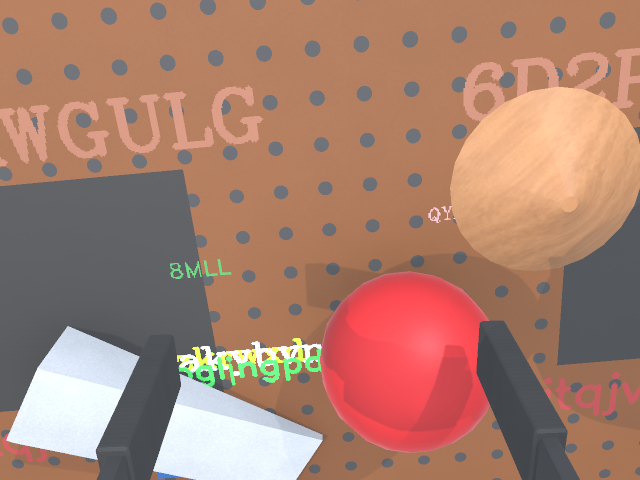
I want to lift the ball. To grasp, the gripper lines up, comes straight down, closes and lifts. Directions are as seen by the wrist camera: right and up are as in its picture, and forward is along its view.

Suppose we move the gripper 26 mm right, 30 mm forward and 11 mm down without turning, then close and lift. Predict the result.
It's held firmly, and lifts cleanly.
